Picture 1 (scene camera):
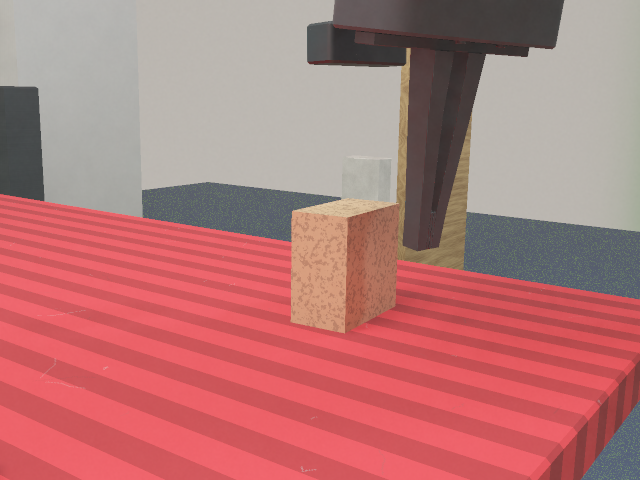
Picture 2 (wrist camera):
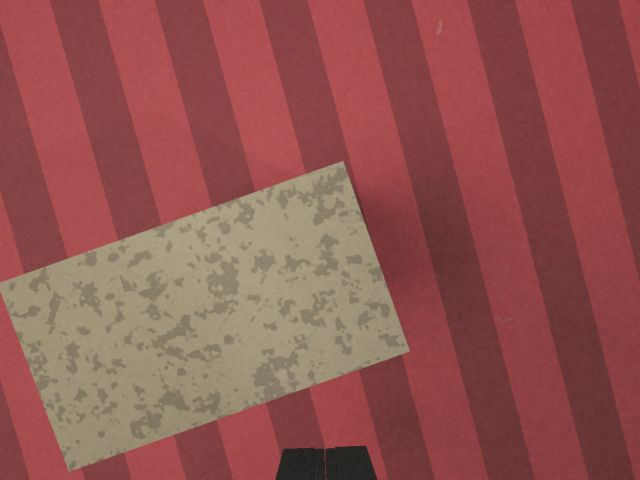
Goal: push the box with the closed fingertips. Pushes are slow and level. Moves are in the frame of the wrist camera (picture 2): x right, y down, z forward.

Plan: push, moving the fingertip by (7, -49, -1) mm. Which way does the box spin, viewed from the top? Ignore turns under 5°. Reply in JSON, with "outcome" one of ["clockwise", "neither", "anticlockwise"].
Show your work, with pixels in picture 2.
The push goes from (325, 470) to (358, 256).
In picture 2, it goes mostly up.
The center of mass is at (237, 290). Projected to the push's height, it's at (226, 299).
The push's line passes right of the center of mass.
Pushing up, right of the center of mass, turns it counterclockwise.
Answer: {"outcome": "anticlockwise"}
